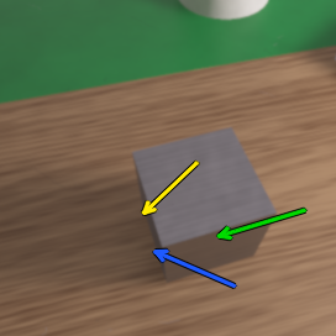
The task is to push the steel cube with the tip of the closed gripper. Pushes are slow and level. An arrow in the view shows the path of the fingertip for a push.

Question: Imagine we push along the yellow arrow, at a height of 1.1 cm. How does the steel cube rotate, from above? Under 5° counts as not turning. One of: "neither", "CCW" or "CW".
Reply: CCW
